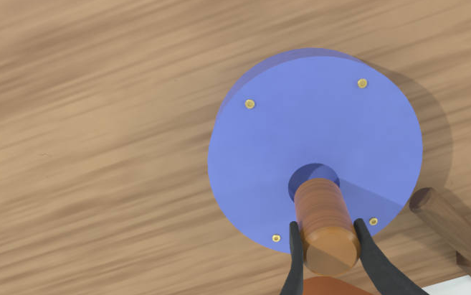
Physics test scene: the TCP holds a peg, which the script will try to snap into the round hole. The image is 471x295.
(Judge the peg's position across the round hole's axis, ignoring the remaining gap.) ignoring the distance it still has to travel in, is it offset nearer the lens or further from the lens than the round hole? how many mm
further from the lens, 3 mm
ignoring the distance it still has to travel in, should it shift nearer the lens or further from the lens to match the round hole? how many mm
nearer the lens, 3 mm
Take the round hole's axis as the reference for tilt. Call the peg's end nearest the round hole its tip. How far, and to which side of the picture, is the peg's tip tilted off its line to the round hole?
2.4° to the right
